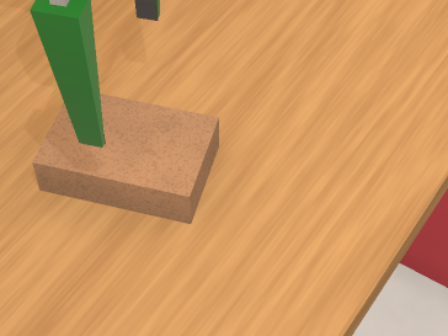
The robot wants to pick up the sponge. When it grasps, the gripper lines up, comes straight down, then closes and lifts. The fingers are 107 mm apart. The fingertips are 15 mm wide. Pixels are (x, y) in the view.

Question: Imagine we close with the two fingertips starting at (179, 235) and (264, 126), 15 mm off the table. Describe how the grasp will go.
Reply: A finger catches its edge, and pushes it aside.
